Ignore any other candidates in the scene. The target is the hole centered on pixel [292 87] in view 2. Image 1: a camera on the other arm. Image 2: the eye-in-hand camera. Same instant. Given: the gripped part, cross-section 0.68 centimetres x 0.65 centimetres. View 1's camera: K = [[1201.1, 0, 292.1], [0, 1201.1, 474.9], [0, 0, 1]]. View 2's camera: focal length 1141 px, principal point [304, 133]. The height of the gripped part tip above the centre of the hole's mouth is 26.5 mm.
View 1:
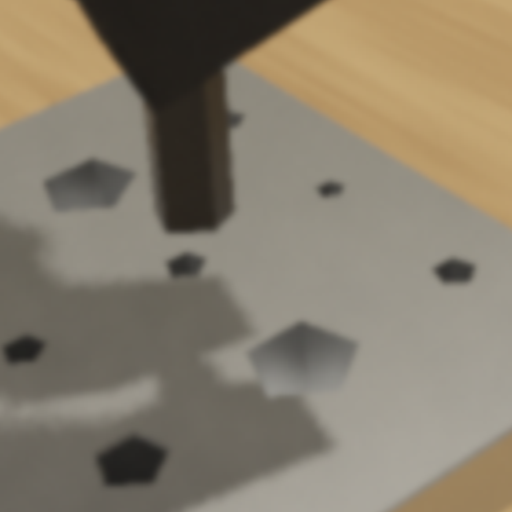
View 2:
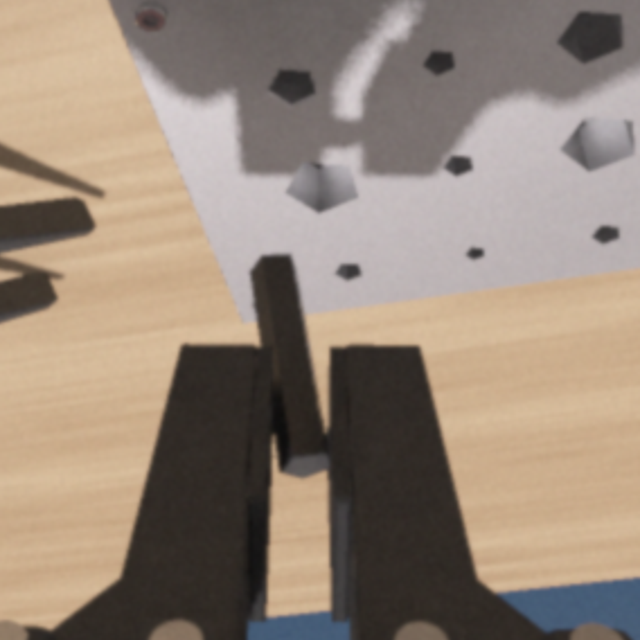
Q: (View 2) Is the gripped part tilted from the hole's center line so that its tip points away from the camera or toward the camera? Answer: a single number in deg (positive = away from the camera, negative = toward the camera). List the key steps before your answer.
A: Tip at [273, 265]
20 mm back along its center line: [295, 394]
If it were straight, that would be at [270, 385]
The difference has a component of 10.7 px away from the camera
At about 4.61 px/mm, that's 10.7 / 4.61 = 2.3 mm
Its rear end leans asin(2.3 / 20) = 7° that way, so its tip points toward the camera
Answer: -7

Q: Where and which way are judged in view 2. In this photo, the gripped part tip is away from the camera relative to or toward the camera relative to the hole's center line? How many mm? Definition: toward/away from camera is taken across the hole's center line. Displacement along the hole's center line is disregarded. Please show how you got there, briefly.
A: View 2: tip at [273, 265], hole at [292, 87]
View 1: tip at [194, 219], hole at [131, 459]
Let g be the gap along the axis, d the offset away from view 2's camera, and s the offset to the right in view 2
s ≈ -2.1 mm
In view 2 it looks 24.7 mm out along the axis: 0.65 g + 0.76 d + 0.01 s = 24.7
In view 1 it looks 10.2 mm across the axis (right is positive): 0.99 d - 0.13 s = 10.2
Solving: g = 26.3 mm, d = 10.0 mm
Answer: Away, 10.0 mm

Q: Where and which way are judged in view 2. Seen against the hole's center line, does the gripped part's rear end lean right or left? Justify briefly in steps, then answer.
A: Tip at [273, 265]
20 mm back along its center line: [295, 394]
If it were straight, that would be at [270, 385]
The difference has a component of 25.0 px right
At about 7.88 px/mm, that's 25.0 / 7.88 = 3.2 mm
Its rear end leans asin(3.2 / 20) = 9° that way, so its tip points left
Answer: Right

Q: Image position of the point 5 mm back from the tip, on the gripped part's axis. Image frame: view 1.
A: [188, 161]

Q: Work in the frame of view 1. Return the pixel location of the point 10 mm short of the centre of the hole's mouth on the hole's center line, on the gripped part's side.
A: [111, 386]

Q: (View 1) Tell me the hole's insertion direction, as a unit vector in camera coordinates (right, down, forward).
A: [0.08, 0.67, 0.73]

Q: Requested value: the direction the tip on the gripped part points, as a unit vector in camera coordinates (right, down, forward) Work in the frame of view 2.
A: [-0.15, -0.75, 0.64]

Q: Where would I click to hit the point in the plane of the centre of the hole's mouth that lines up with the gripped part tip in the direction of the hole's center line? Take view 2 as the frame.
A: [277, 136]

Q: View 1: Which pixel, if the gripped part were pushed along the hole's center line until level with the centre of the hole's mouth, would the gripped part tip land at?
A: [232, 439]
